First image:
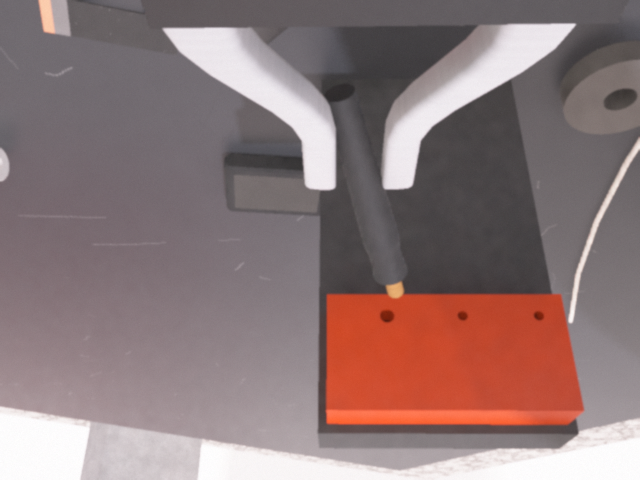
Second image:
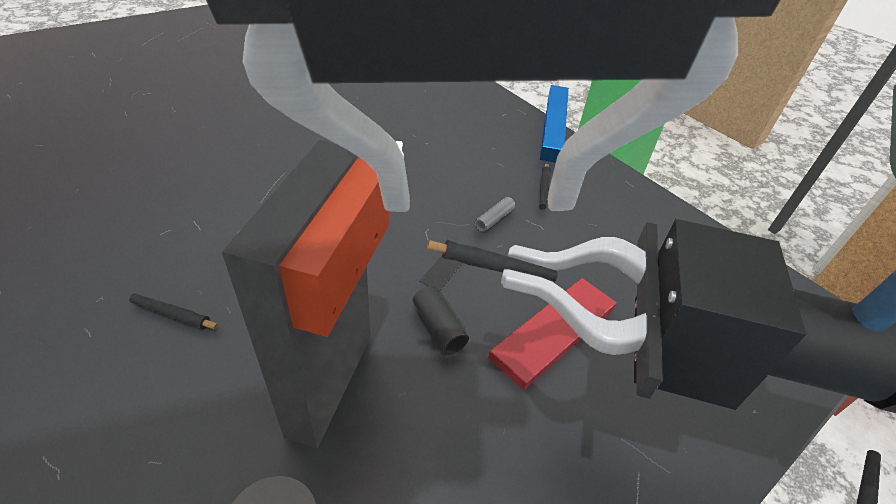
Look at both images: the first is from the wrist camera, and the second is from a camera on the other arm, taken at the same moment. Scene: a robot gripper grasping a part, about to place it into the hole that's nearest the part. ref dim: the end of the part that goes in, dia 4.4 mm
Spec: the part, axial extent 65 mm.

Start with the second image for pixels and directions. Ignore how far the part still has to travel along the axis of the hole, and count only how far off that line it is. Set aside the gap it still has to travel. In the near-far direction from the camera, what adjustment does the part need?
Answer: Move it farther from the camera.

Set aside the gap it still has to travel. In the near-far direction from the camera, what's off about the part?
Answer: It's too near the camera.

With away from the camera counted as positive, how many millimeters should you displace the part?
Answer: 3.4 mm

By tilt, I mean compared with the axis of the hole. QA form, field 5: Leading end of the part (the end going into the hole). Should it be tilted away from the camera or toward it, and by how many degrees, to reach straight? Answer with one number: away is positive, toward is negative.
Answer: 20.3°

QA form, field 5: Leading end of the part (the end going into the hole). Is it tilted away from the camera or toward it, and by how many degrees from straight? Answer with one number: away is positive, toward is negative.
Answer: -20.3°

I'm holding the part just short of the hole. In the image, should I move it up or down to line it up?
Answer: down

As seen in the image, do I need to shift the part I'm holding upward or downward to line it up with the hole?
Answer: downward

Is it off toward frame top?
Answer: Yes
